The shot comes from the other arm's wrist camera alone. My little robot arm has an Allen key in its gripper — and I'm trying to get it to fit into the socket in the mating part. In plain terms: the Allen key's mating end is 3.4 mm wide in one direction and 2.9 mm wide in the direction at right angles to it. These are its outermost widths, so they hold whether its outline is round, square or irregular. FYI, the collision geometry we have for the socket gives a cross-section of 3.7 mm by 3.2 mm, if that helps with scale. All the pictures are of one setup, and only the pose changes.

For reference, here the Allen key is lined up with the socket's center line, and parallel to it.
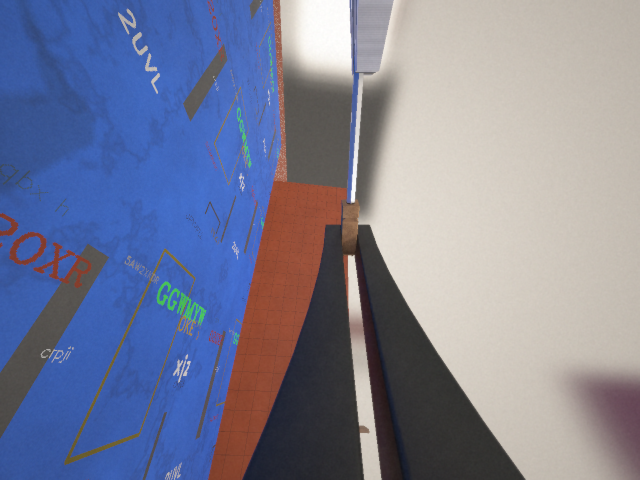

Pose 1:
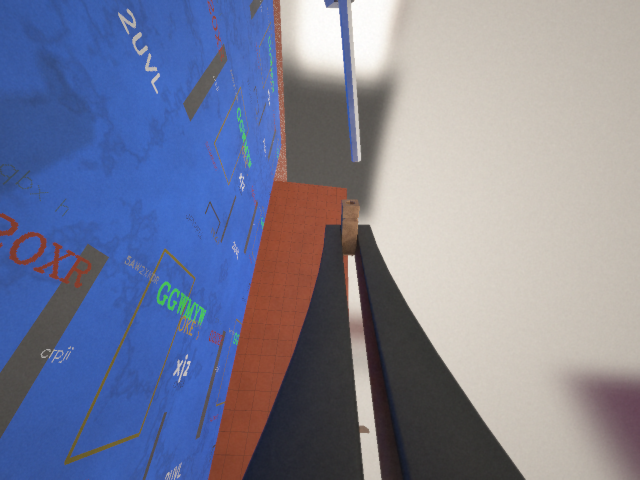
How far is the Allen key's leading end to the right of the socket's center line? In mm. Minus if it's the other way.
1.2

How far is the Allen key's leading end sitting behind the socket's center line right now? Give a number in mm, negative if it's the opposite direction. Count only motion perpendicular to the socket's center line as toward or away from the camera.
-1.3

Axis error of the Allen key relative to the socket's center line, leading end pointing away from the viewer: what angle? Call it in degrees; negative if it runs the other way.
2

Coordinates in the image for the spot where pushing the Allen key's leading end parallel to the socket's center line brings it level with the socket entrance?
(353, 204)

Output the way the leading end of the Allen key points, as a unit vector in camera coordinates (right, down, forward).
[0.15, 0.84, 0.52]

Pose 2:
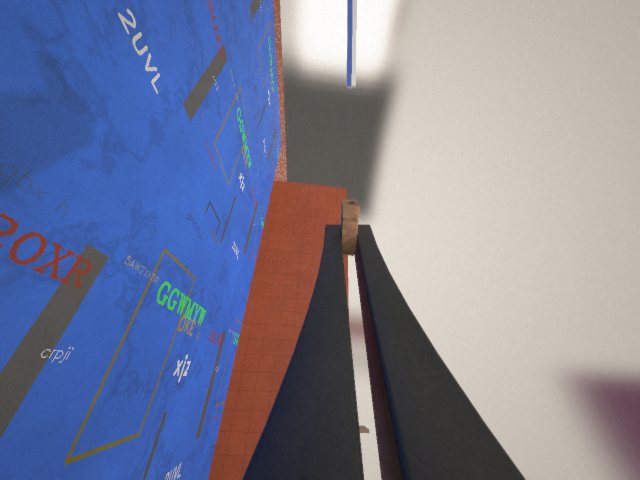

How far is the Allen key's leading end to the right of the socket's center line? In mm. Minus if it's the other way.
-2.1

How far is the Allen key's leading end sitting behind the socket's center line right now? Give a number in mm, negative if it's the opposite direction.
7.9

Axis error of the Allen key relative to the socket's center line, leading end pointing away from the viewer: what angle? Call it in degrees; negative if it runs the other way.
-12

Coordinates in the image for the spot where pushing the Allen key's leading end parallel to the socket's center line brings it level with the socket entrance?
(345, 195)

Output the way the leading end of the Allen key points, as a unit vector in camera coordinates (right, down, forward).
[0.02, 0.95, 0.32]

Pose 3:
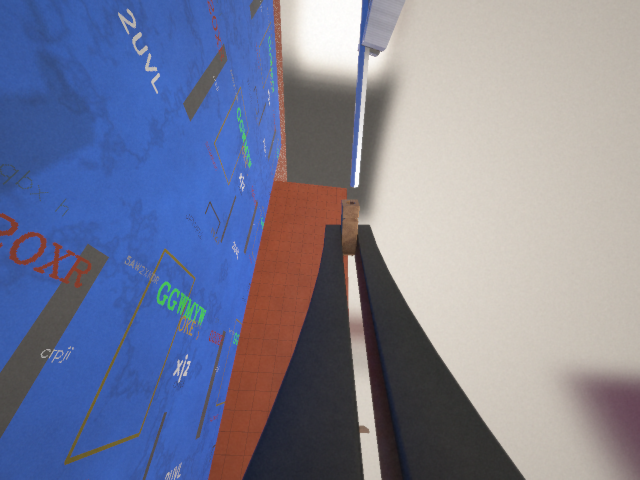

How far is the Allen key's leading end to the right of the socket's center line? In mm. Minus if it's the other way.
1.0

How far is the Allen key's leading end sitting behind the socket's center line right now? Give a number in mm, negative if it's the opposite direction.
3.2

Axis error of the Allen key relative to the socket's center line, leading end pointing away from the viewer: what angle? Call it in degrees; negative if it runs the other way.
4

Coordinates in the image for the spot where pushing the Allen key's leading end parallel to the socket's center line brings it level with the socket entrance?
(353, 199)

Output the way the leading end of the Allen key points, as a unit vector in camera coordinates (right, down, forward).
[0.00, 0.81, 0.58]

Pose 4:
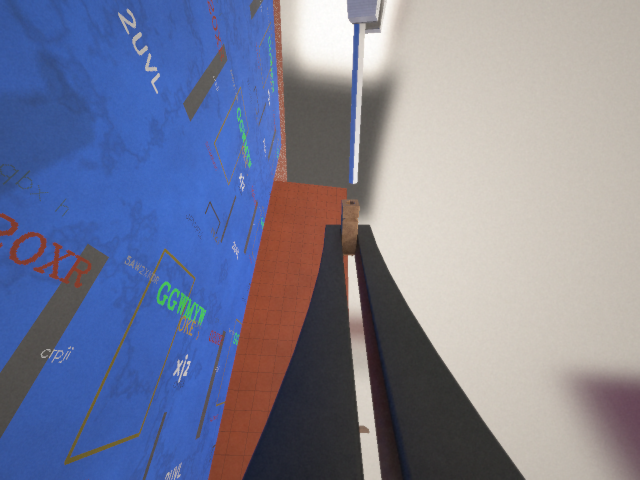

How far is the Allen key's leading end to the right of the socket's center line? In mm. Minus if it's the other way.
0.5

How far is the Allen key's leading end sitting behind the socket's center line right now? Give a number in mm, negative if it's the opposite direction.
-2.9

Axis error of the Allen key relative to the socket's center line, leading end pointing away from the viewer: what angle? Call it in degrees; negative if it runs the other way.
7

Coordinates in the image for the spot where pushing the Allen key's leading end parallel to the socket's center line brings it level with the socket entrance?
(351, 205)

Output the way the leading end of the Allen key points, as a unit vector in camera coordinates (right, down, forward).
[0.04, 0.79, 0.61]

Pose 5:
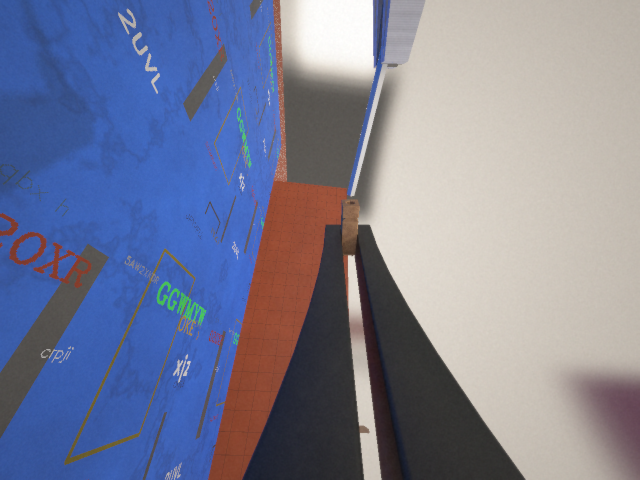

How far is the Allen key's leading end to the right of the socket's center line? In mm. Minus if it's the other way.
-0.2

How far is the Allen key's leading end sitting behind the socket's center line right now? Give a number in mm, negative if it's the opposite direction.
1.6

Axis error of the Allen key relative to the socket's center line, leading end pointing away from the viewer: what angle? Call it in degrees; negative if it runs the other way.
4

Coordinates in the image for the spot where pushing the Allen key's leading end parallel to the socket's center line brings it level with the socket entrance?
(350, 201)

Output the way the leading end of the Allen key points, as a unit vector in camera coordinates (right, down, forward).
[-0.16, 0.79, 0.59]

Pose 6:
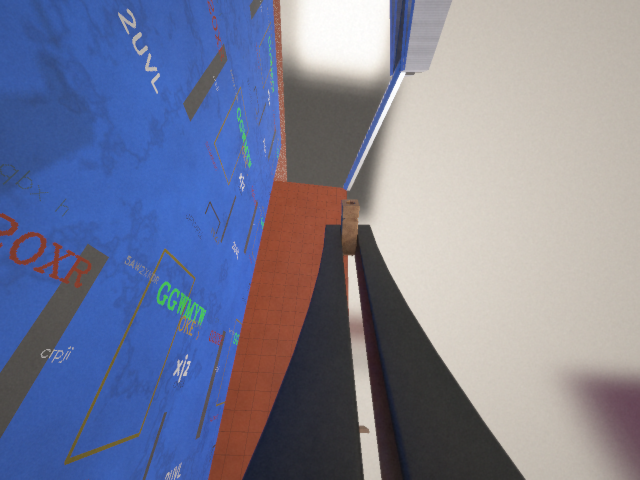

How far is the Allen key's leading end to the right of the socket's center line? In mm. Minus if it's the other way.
-1.9

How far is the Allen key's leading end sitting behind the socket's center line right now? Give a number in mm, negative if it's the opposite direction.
6.2

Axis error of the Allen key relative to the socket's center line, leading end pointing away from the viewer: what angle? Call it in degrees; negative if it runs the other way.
10

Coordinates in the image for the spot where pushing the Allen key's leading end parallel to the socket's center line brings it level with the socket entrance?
(345, 196)

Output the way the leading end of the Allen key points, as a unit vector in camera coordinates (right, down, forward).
[-0.32, 0.68, 0.66]

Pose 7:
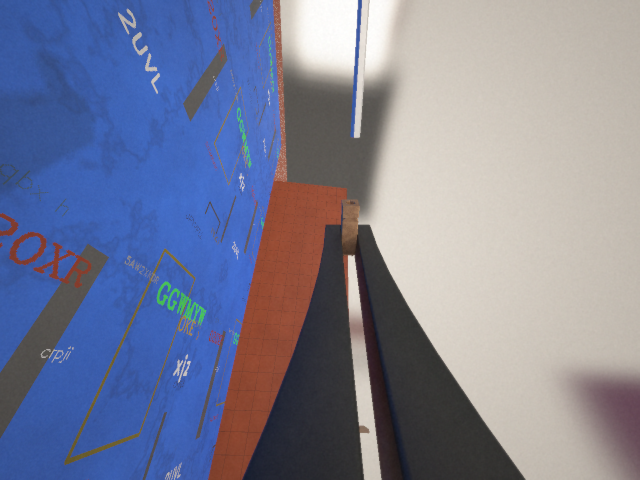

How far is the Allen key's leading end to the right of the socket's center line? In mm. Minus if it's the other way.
0.2

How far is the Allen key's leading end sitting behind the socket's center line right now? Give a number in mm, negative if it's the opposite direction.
1.3

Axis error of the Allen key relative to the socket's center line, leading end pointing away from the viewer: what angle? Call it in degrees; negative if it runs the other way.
0

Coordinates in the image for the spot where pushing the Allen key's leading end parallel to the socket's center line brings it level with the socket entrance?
(351, 201)

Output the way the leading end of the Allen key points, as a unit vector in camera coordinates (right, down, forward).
[0.00, 0.85, 0.52]
